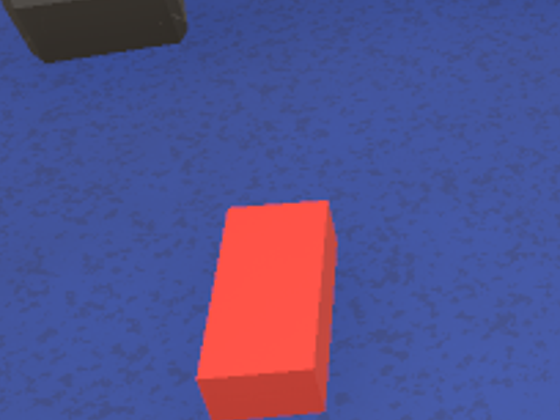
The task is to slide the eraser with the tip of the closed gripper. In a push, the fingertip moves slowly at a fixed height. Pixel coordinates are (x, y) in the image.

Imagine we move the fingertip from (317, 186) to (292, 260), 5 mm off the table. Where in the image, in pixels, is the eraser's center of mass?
(273, 304)

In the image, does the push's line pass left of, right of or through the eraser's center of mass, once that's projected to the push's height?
Through it

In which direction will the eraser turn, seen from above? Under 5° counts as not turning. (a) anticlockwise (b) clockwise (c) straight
c
